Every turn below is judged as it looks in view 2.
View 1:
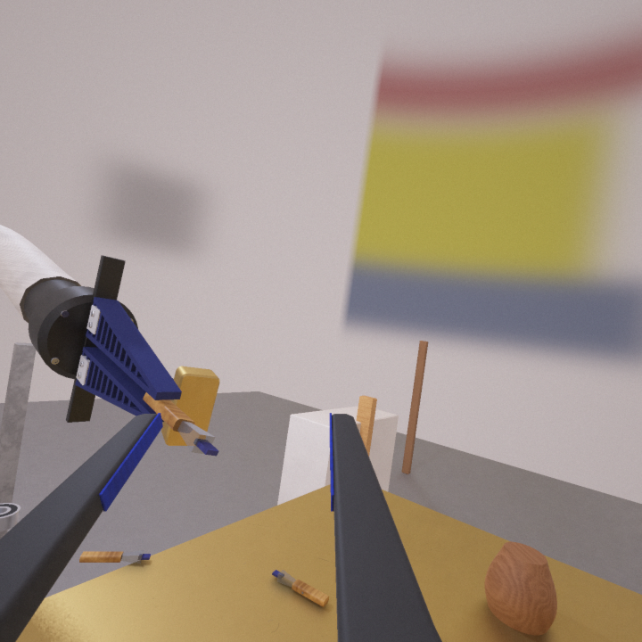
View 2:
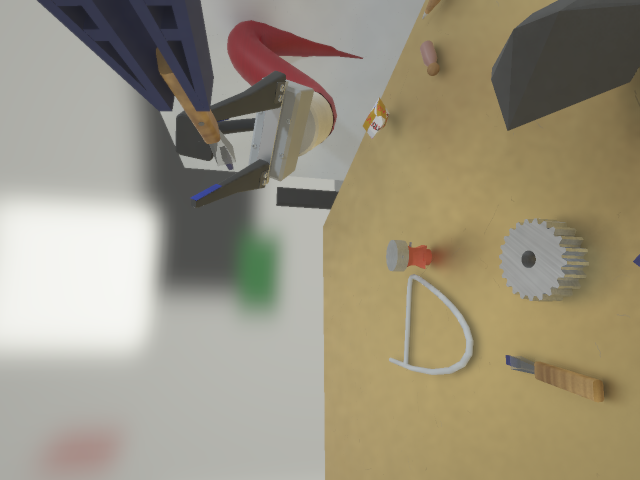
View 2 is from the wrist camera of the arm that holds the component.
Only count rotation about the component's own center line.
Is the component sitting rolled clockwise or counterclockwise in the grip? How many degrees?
counterclockwise, 15°
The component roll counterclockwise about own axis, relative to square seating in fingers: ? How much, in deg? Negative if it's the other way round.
15
